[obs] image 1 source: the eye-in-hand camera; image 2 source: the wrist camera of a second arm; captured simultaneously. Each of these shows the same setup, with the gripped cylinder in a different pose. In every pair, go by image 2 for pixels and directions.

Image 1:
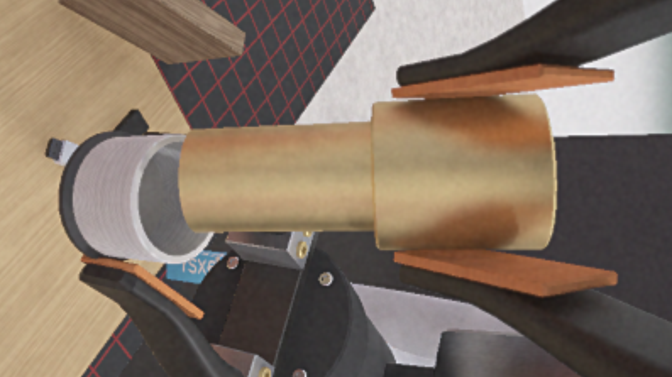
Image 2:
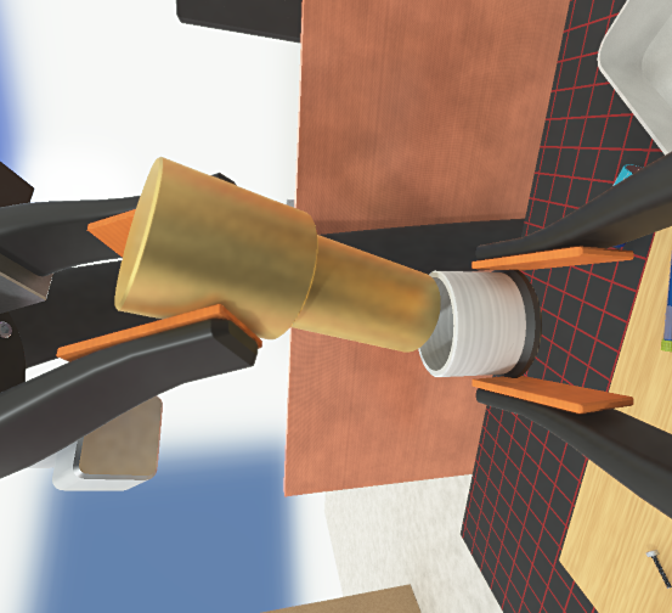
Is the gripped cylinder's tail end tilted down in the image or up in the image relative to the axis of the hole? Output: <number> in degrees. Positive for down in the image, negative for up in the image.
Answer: -12
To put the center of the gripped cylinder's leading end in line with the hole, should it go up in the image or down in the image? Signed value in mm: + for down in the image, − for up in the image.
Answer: 3.3
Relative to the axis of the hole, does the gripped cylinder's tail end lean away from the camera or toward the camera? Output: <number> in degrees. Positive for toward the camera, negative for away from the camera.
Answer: 20
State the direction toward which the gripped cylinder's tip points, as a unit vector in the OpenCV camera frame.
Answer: [0.80, 0.22, 0.56]

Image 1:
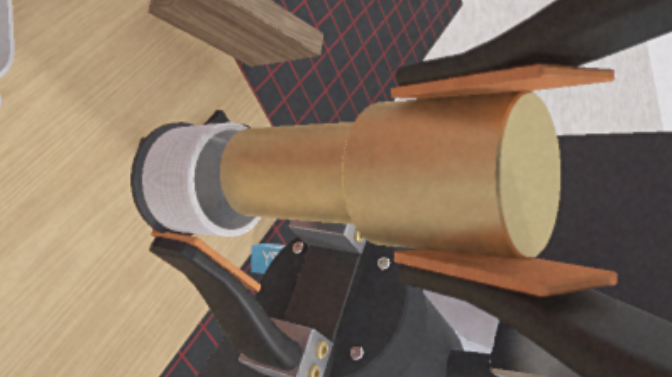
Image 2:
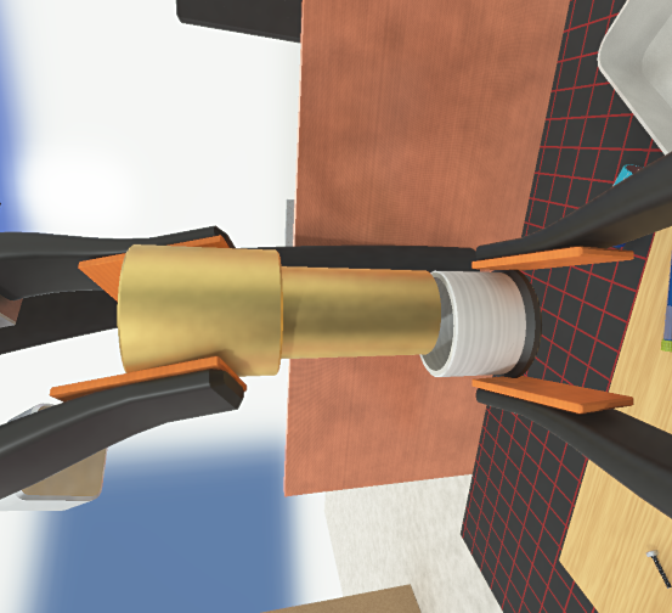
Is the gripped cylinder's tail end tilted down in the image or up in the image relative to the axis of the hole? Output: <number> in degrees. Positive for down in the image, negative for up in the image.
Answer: 0
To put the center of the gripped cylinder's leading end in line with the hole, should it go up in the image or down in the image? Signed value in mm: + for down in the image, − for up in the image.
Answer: 3.1
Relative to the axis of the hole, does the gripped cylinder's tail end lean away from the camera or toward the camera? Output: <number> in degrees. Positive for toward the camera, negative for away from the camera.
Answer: 2
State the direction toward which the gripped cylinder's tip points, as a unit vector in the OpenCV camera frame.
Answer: [0.95, 0.00, 0.30]

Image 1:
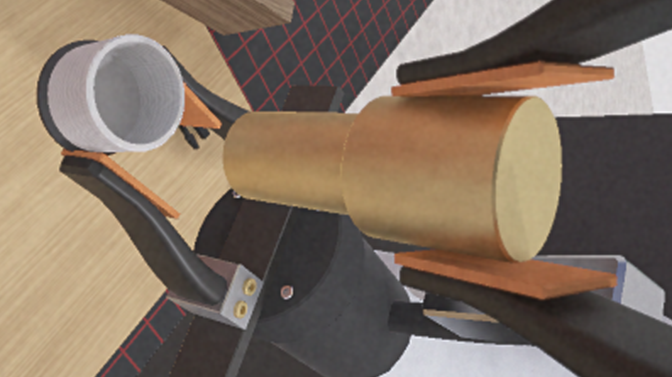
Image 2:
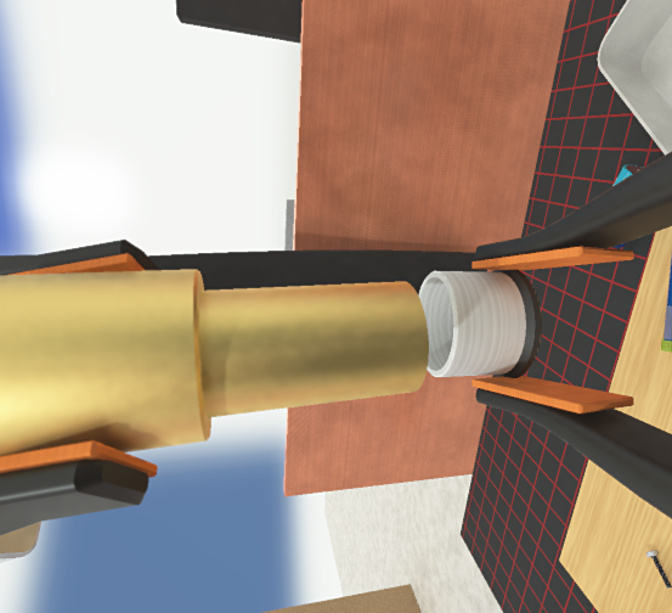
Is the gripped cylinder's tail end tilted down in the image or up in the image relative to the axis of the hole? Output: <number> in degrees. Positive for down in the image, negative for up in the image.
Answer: 4
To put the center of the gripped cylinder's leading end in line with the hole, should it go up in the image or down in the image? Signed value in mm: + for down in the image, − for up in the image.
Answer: -2.9
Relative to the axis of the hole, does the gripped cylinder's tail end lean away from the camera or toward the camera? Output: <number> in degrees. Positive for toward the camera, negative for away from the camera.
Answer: 2
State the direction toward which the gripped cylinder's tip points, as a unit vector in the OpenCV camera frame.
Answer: [0.95, -0.06, 0.30]

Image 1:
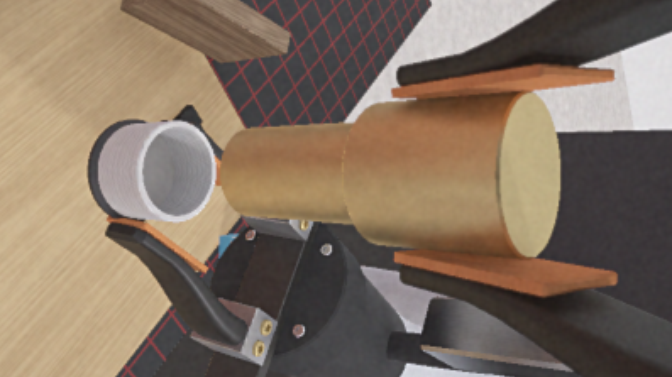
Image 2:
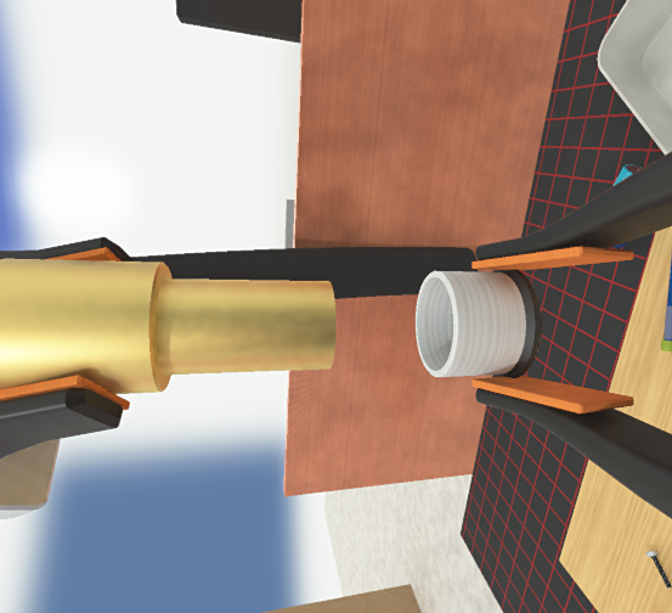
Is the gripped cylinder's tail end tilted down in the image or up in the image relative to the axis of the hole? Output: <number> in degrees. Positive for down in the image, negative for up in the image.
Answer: 0
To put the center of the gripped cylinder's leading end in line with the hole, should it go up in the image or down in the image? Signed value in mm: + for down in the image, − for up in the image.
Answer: 0.0
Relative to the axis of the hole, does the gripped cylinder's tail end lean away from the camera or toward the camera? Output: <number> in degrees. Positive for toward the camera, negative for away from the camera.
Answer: 0
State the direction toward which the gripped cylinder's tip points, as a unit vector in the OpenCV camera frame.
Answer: [0.96, 0.00, 0.27]

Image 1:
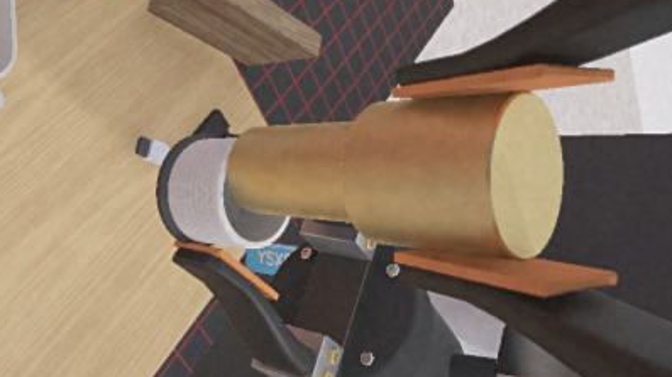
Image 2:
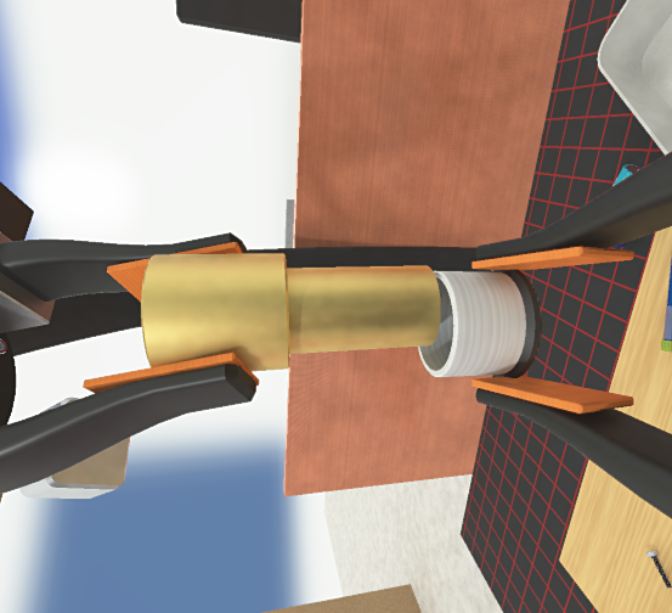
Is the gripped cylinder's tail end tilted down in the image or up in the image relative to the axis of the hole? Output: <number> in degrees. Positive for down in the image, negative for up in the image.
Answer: 2
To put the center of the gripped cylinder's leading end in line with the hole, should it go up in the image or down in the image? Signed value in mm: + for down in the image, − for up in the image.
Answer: 5.0
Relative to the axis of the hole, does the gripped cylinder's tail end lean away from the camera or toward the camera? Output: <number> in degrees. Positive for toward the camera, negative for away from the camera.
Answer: -3
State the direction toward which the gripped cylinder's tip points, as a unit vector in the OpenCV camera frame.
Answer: [0.97, -0.04, 0.22]

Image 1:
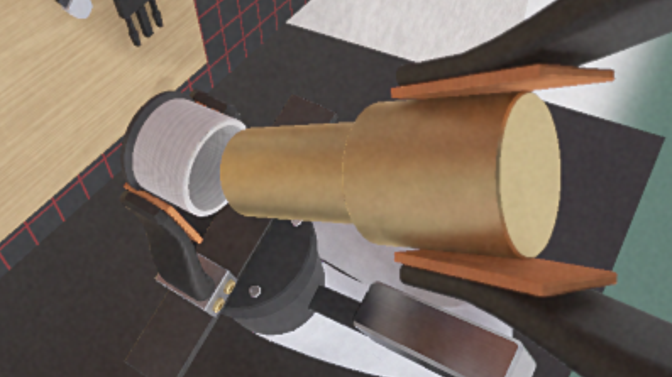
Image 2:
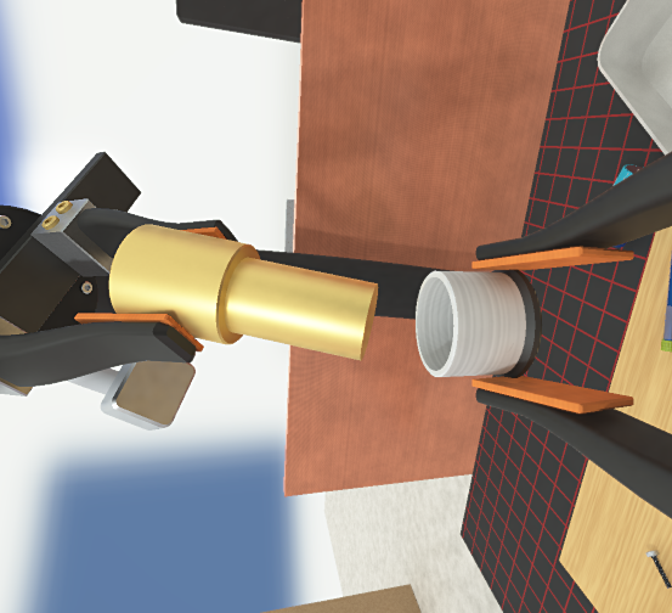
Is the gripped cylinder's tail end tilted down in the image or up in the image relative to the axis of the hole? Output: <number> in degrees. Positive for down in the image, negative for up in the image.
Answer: -12
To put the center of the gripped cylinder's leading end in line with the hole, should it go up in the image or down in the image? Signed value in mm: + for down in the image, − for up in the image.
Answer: 0.6
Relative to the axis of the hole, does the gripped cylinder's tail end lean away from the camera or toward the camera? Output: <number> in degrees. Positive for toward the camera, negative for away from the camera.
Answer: -20
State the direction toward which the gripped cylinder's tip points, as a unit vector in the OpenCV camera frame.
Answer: [0.98, 0.20, -0.08]
